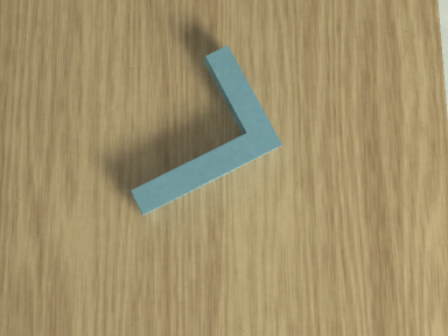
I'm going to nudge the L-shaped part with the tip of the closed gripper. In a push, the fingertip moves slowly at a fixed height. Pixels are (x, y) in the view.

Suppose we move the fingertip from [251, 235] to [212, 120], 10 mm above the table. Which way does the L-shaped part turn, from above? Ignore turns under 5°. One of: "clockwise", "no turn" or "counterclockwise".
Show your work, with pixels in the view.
In the view, it goes mostly up.
The center of mass is at [216, 139].
The push's line passes through the center of mass.
Pushing up, through the center of mass, slides it with almost no turn.
Answer: no turn
